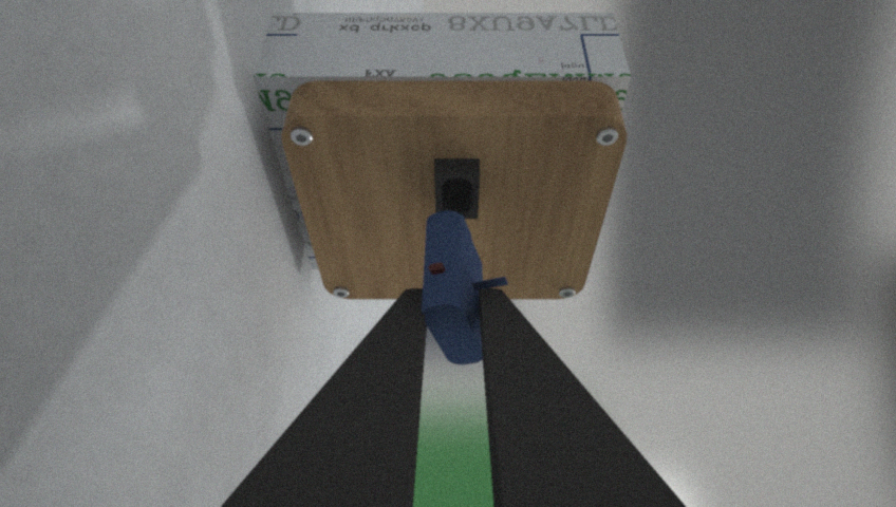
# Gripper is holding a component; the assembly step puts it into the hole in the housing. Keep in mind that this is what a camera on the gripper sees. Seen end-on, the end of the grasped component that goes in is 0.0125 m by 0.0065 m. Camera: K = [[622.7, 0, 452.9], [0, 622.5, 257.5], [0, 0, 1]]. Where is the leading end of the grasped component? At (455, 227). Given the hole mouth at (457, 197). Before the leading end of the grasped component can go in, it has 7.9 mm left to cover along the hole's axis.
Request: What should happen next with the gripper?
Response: Swing the component's rear end 2.7° away from the viewer, pivoting on its tip. Turn it 17.3° clockwise, as seen from its rear end. Shift the component 2.8 mm toward the viewer. Then push it straight in.
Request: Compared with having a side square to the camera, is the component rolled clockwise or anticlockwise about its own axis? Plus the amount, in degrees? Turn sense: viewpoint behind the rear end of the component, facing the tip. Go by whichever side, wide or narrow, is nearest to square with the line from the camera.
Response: Anticlockwise, 17.6°
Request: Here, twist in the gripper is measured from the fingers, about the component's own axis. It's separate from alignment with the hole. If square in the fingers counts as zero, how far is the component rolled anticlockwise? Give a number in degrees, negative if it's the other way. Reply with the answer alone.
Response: 17.3
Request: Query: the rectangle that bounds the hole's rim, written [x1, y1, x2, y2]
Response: [442, 178, 472, 214]
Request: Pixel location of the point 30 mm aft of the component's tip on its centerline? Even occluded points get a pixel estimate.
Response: (454, 324)
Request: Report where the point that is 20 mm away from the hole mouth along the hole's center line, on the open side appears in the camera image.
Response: (457, 258)
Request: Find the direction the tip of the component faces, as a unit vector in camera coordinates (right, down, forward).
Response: [0.01, -0.76, 0.64]
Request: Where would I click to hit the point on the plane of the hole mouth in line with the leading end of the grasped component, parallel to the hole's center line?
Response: (455, 204)
